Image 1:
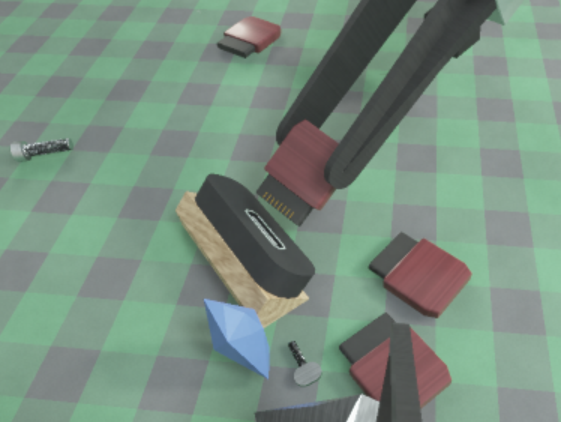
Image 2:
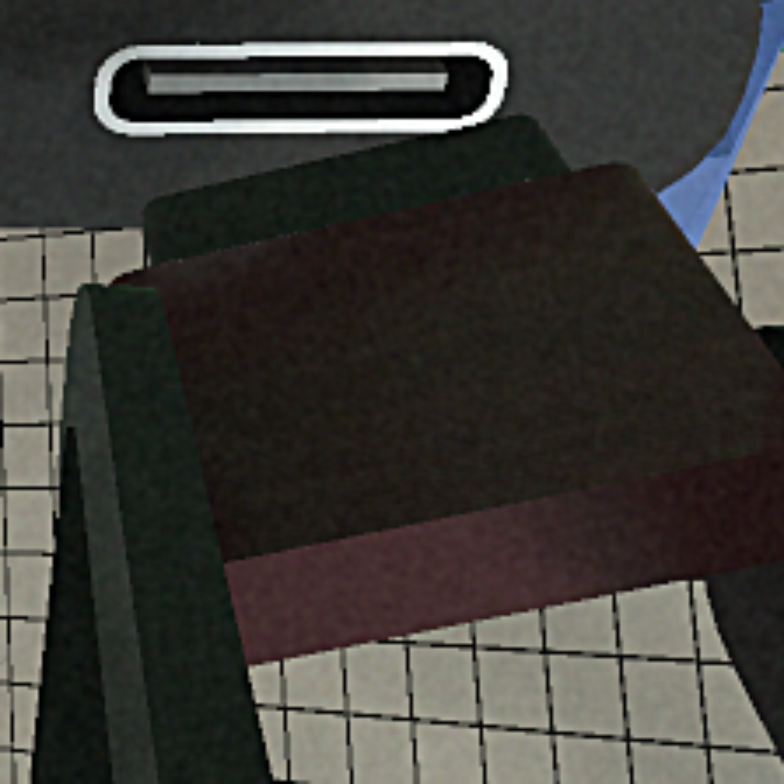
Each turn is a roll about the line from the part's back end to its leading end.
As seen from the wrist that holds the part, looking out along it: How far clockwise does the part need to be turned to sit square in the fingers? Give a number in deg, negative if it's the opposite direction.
18
